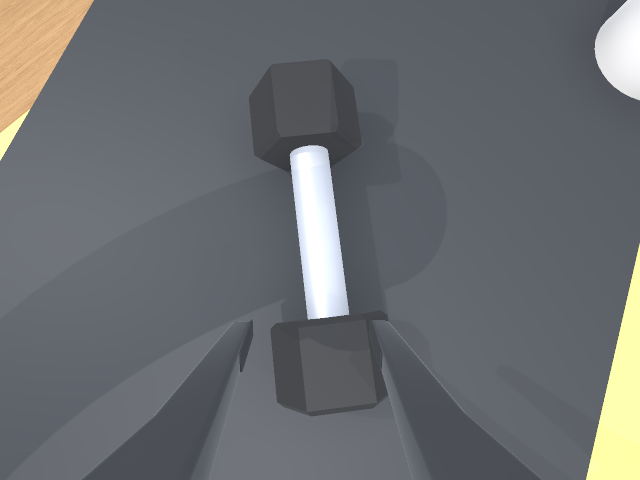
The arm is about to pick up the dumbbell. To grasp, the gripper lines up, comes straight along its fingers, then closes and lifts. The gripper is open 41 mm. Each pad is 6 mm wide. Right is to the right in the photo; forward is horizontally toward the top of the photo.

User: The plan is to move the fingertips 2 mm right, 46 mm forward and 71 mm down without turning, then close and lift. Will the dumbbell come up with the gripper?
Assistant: No

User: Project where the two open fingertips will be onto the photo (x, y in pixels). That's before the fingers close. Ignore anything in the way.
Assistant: (278, 237) and (351, 237)

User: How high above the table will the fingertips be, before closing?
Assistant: 42 mm

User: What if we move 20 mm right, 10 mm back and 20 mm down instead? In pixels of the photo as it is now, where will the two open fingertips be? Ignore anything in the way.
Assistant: (309, 352) and (410, 351)

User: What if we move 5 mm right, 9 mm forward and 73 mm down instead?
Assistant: (282, 305) and (357, 305)
